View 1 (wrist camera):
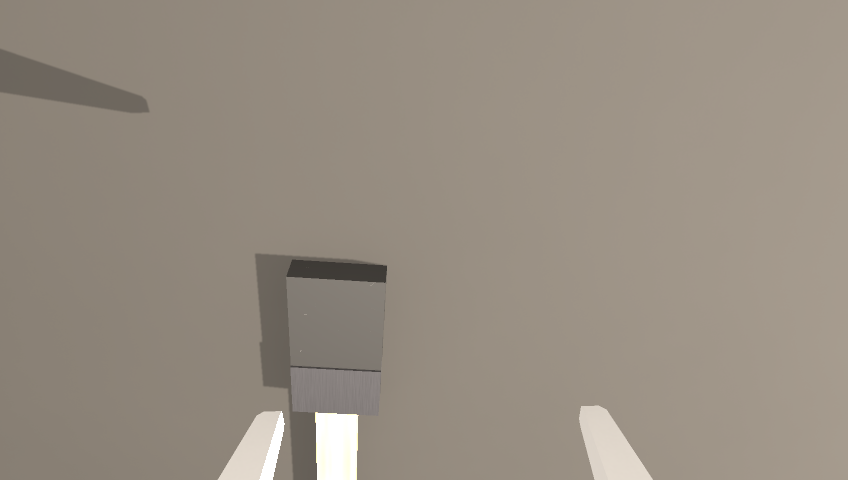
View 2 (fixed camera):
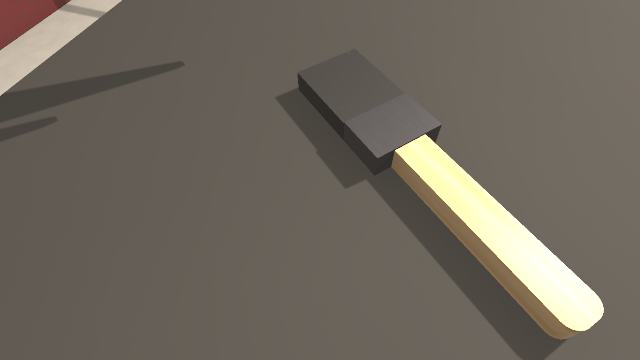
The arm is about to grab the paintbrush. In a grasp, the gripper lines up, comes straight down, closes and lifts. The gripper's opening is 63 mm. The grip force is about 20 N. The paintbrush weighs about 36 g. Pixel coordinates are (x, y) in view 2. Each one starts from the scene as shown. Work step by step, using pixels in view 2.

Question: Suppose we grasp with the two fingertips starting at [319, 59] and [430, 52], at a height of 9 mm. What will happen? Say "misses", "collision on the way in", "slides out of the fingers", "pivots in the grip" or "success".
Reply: Way in: clear.
The fingers overlap it by 3 mm from their tips.
They meet a corner or a slope.
That's too steep for friction to hold.
Answer: slides out of the fingers

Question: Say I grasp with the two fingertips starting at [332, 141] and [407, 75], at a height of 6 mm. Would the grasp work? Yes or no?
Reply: Way in: clear.
The fingers overlap it by 7 mm from their tips.
Width at the pads: 41 mm
Once gripped, the pads press on it about 20° from head-on.
Weight: about 36 g
Center of mass: [406, 149], 29 mm horizontally from the middle of where it's gripped
The pads can hold that.
Answer: Yes

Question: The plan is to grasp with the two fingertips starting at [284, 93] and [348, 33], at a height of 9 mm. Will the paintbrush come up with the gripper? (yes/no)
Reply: Way in: clear.
The fingers overlap it by 3 mm from their tips.
They meet a corner or a slope.
That's too steep for friction to hold.
Answer: no

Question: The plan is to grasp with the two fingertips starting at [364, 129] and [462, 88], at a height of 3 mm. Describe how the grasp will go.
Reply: Way in: a finger hits the paintbrush at [367, 118].
Answer: A finger hits the paintbrush on the way in.

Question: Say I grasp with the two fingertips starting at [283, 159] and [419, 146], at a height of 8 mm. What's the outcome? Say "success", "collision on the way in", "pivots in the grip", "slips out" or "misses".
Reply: Way in: a finger hits the paintbrush at [419, 138].
Answer: collision on the way in
